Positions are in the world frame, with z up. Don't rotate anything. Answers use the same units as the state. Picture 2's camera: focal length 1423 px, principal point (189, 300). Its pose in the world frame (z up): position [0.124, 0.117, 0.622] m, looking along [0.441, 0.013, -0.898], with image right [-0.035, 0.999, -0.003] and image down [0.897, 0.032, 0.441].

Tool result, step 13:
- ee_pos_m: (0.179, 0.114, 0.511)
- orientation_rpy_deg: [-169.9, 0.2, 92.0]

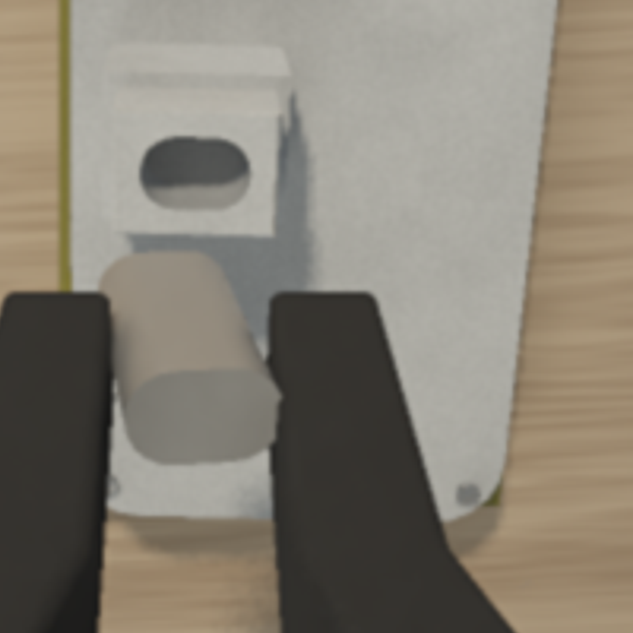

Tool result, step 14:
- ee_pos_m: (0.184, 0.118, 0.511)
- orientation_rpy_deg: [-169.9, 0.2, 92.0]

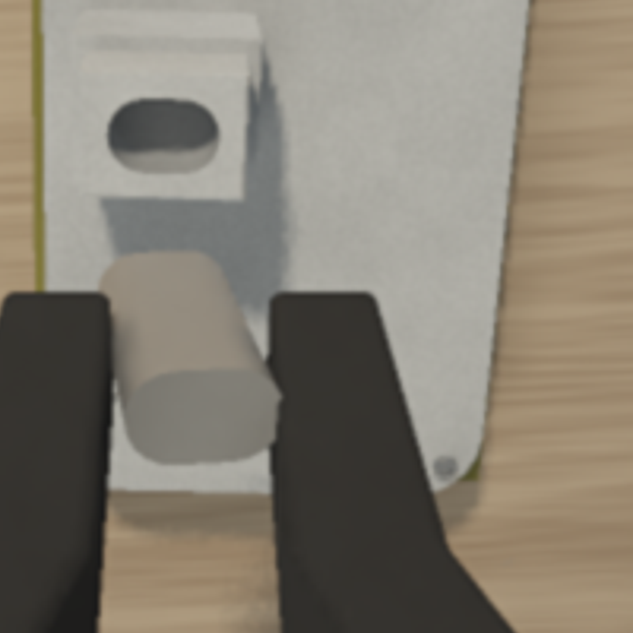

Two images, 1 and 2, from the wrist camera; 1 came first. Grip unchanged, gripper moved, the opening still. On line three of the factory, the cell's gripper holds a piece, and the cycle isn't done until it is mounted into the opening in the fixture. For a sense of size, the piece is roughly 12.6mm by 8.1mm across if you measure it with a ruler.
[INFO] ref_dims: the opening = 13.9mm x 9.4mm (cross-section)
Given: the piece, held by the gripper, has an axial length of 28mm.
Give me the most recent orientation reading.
[-169.9, 0.2, 92.0]
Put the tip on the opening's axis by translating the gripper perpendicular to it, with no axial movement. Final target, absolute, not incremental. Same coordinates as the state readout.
(0.179, 0.117, 0.510)
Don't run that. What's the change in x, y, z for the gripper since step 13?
(0.005, 0.004, 0.000)
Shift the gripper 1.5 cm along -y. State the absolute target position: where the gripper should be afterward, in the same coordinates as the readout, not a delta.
(0.184, 0.103, 0.511)
